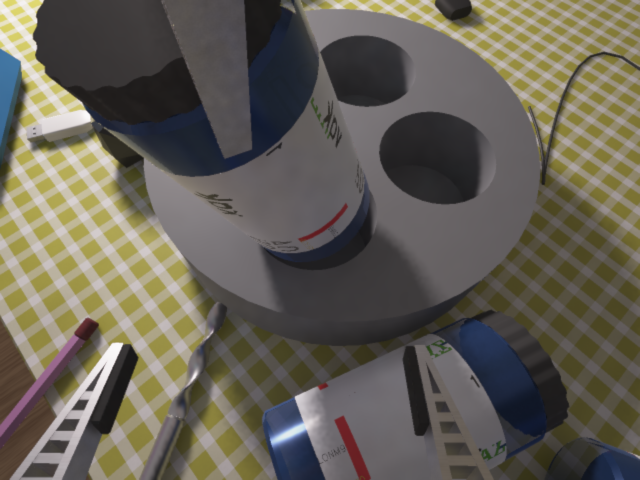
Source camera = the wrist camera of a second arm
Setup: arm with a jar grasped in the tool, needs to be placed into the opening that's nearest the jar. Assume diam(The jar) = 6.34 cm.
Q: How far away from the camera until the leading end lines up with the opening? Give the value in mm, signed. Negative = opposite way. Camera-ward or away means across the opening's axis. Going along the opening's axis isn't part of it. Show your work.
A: Leading end at (308, 203), opening at (314, 211)
Gap along the axis ≈ 10.6 mm
Pushed straight in, it lands at (309, 213)
Its miss has a component of 1.9 px nearer to the camera
Scale that way ≈ 1.61 px/mm
Offset = 1.9 / 1.61 = 1.2 mm
Answer: 1.2
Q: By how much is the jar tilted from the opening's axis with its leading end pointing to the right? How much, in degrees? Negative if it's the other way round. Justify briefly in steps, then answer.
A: Leading end at (308, 203)
50 mm back along its center line: (270, 152)
If it were straight, that would be at (306, 136)
The difference has a component of 35.8 px to the left
At about 2.51 px/mm, that's 35.8 / 2.51 = 14.3 mm
Its top leans asin(14.3 / 50) = 17° that way, so its leading end points to the right
Answer: 17
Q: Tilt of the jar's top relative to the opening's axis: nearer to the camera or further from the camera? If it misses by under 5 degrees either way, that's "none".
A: Nearer
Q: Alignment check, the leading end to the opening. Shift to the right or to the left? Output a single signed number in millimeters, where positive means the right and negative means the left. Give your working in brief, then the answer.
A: Leading end at (308, 203), opening at (314, 211)
Gap along the axis ≈ 10.6 mm
Pushed straight in, it lands at (309, 213)
Its miss has a component of 5.2 px to the left
Scale that way ≈ 1.86 px/mm
Offset = 5.2 / 1.86 = 2.8 mm
Answer: 2.8
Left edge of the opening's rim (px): (251, 213)
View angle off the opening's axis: 31 degrees
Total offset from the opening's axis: 3.0 mm
